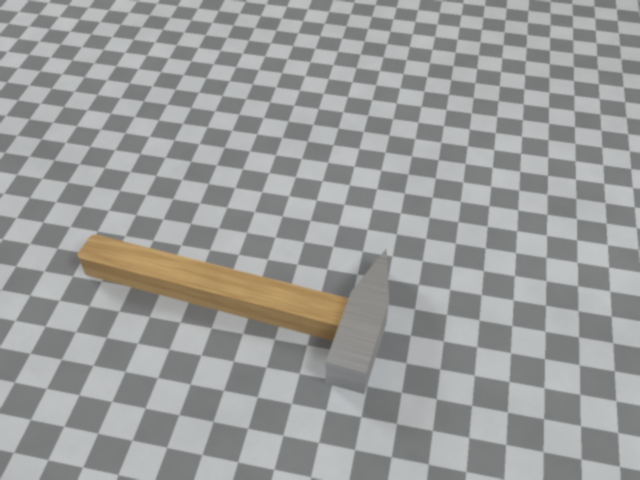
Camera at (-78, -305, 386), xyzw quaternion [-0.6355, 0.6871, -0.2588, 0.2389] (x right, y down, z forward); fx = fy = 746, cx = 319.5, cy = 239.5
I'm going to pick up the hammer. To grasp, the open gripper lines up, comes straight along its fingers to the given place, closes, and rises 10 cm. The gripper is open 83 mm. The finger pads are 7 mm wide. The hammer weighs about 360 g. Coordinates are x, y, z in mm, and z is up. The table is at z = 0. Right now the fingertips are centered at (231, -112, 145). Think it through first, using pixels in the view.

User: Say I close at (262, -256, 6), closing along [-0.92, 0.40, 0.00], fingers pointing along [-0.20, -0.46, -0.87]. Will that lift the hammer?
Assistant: Open fingertips: (182, 284) and (233, 197)
Their height above the table: 6 mm
Way in: a finger hits the hammer at (164, 270).
Answer: No
